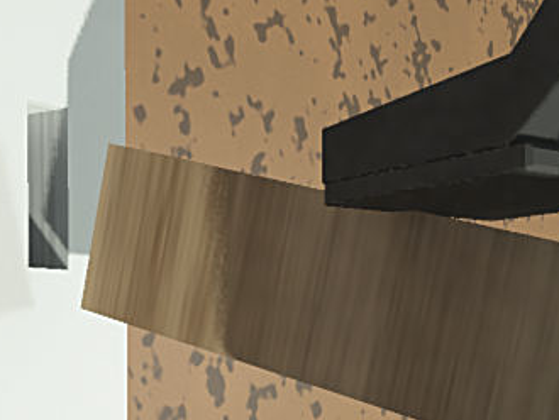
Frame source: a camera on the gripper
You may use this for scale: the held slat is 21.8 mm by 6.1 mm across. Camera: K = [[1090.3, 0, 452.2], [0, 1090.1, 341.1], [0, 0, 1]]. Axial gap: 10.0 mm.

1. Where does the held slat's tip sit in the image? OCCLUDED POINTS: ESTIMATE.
(111, 228)
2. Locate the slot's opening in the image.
(48, 186)
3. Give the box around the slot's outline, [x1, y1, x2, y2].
[26, 99, 68, 270]
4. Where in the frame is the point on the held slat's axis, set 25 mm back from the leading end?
(254, 267)
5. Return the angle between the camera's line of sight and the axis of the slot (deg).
40
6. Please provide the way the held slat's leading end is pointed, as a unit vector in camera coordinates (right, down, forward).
[-0.84, -0.24, 0.48]
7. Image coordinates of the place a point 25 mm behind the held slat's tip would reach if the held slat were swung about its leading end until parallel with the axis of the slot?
(258, 217)
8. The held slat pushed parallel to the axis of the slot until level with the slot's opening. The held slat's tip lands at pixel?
(59, 232)
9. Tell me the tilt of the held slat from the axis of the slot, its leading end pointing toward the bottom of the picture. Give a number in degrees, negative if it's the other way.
-14
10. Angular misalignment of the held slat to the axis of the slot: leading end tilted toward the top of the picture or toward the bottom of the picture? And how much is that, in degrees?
14 degrees up
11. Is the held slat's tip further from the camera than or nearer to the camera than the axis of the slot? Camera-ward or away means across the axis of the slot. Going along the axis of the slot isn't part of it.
further
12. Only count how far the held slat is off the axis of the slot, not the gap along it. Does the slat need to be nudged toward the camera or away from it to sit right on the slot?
Toward it
